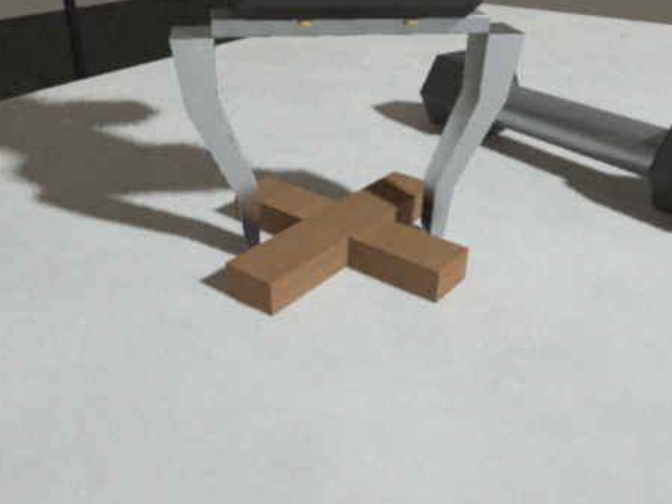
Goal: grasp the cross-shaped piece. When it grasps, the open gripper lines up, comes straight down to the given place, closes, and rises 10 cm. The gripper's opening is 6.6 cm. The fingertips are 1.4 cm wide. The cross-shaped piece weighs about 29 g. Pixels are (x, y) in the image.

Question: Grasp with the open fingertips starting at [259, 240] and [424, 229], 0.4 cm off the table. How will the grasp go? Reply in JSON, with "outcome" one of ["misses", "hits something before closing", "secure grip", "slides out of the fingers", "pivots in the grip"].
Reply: {"outcome": "secure grip"}
